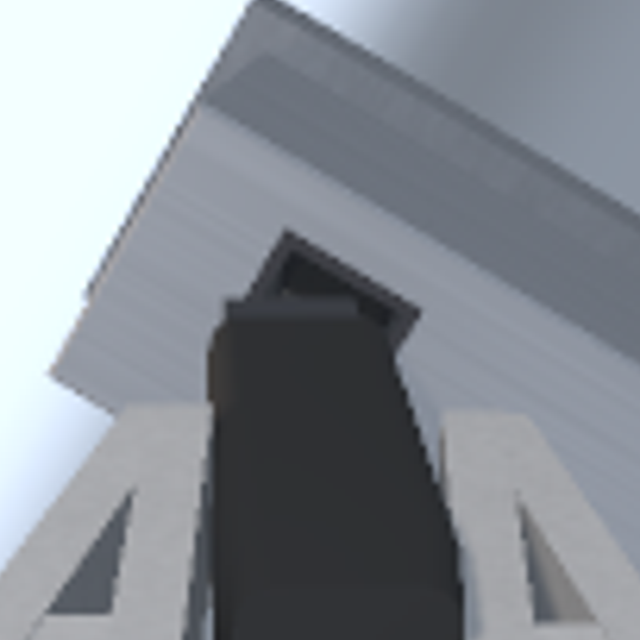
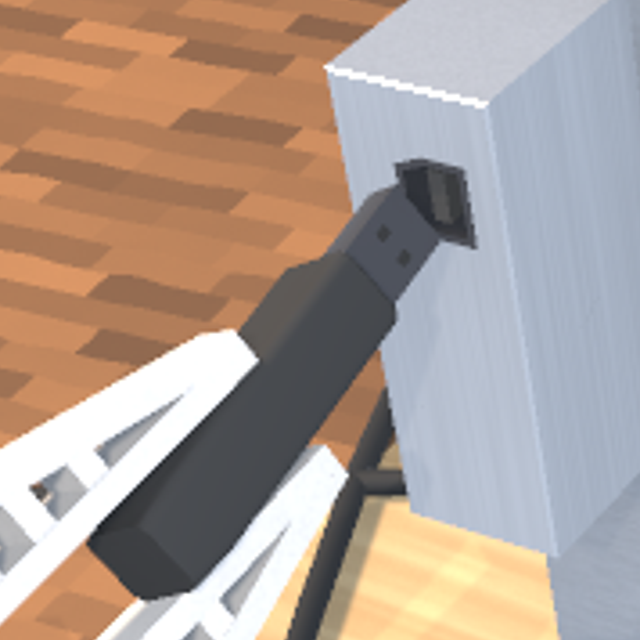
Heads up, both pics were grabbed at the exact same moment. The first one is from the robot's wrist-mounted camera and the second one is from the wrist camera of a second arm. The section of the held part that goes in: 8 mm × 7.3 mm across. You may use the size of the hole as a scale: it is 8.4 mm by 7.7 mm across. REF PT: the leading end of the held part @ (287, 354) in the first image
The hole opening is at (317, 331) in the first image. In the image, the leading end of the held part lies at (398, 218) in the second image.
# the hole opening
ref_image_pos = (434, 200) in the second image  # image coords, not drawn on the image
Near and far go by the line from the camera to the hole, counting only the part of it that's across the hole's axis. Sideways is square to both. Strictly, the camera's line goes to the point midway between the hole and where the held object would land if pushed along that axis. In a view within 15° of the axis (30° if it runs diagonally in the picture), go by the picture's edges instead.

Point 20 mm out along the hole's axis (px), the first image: (272, 417)
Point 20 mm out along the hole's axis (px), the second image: (325, 295)
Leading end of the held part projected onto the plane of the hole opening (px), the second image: (428, 192)
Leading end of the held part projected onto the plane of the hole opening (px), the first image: (300, 332)
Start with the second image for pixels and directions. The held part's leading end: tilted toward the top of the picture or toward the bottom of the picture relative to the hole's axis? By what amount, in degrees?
Up, 10°
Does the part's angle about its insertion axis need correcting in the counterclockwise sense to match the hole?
No.
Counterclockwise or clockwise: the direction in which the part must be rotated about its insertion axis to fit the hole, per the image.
clockwise
